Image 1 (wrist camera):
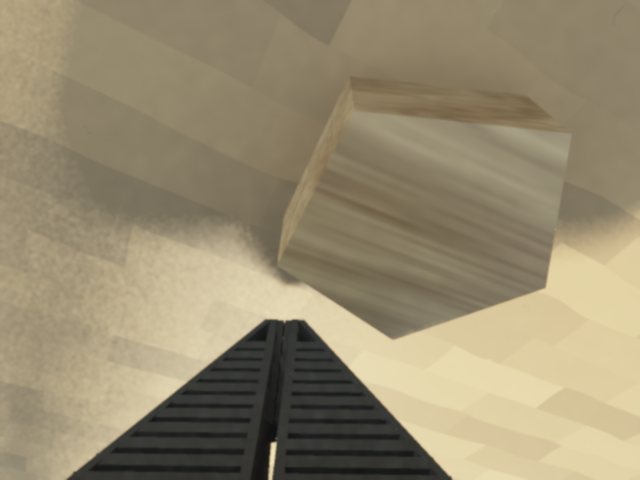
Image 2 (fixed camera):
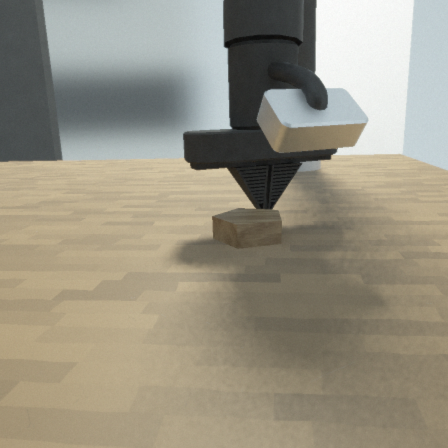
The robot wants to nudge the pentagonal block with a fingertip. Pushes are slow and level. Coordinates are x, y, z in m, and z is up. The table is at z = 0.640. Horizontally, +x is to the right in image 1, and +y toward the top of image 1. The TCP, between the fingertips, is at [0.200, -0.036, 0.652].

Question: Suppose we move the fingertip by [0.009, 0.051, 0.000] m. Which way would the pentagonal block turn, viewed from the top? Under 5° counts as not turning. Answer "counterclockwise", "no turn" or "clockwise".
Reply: clockwise

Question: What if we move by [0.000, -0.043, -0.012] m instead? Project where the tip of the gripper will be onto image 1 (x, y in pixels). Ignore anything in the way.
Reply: [294, 385]

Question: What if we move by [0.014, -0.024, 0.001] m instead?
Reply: [335, 388]

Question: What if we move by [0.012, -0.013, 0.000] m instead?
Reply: [328, 361]
